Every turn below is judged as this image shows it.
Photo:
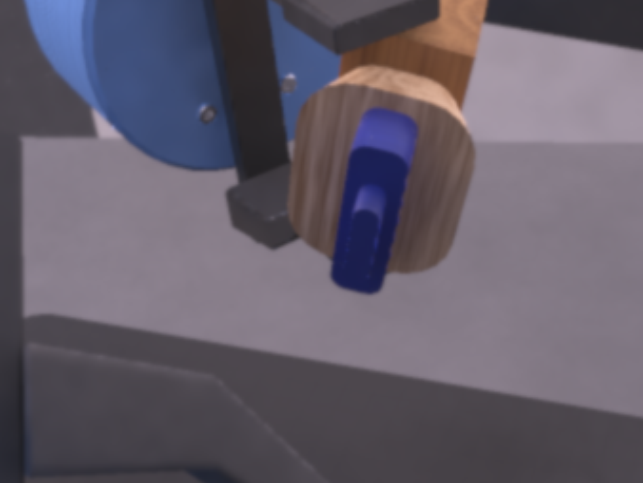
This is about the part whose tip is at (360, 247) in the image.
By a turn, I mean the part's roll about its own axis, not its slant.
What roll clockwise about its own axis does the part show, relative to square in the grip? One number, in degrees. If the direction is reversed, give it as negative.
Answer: 13
